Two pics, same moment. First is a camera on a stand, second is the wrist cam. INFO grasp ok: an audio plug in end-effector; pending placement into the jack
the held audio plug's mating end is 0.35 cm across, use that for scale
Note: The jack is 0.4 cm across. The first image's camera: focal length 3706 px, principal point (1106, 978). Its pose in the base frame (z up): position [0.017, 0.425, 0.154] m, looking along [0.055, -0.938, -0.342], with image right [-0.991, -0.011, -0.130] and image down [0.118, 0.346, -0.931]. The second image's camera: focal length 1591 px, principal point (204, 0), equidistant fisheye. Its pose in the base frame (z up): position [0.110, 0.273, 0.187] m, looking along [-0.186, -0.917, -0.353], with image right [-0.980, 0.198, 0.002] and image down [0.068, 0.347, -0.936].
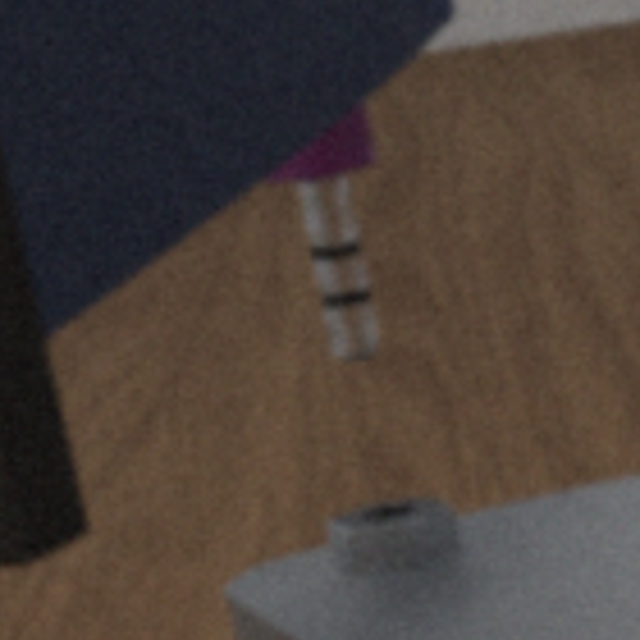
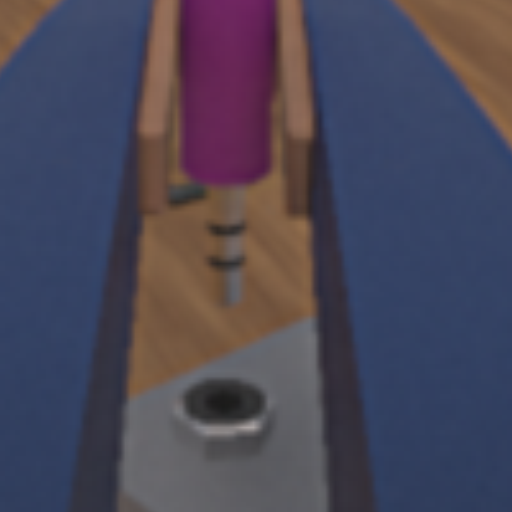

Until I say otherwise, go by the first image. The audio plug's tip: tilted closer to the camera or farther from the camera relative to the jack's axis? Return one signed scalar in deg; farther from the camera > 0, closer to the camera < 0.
0
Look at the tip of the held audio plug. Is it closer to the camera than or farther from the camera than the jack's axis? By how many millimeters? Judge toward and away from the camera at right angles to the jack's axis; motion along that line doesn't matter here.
0 mm
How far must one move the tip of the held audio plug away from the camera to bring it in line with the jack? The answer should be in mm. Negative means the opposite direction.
0
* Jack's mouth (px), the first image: (389, 512)
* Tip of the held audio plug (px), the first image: (358, 358)
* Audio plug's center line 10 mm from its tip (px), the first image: (331, 225)
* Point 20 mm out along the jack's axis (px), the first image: (336, 250)
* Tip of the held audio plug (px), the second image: (225, 299)
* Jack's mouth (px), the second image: (224, 402)
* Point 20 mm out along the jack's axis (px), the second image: (225, 222)
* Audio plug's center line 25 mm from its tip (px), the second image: (227, 51)
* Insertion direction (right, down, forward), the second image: [0.00, 0.94, 0.35]
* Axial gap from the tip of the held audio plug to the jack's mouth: 12 mm
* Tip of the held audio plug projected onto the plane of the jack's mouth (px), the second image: (224, 403)
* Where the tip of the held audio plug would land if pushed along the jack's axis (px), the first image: (389, 512)
